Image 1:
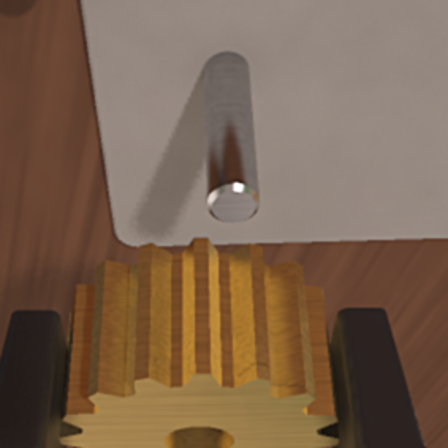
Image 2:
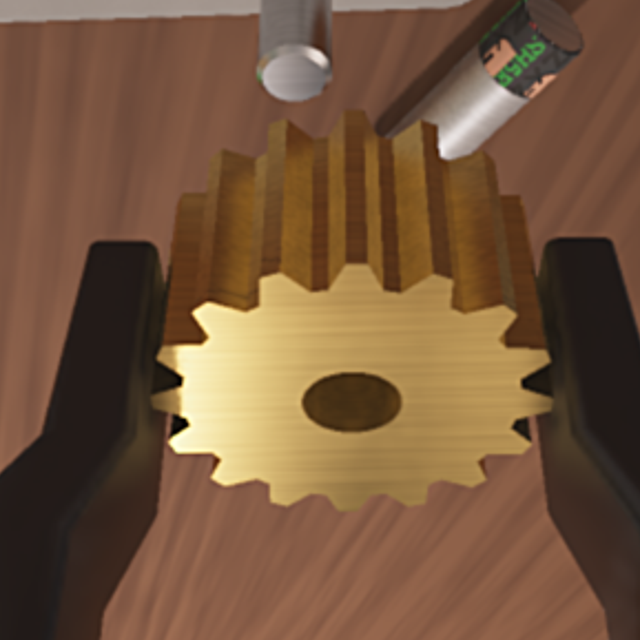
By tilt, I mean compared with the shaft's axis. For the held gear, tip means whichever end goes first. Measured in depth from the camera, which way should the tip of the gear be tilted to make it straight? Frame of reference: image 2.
Toward the camera

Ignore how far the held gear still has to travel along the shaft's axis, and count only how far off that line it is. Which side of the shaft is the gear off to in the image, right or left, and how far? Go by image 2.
Right, 8 mm

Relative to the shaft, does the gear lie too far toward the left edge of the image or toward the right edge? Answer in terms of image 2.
It lies too far toward the right edge.

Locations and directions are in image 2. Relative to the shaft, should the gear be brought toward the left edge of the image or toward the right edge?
It should be brought toward the left edge.

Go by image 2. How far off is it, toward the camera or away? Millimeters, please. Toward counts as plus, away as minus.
-2 mm

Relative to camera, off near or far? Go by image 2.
Far
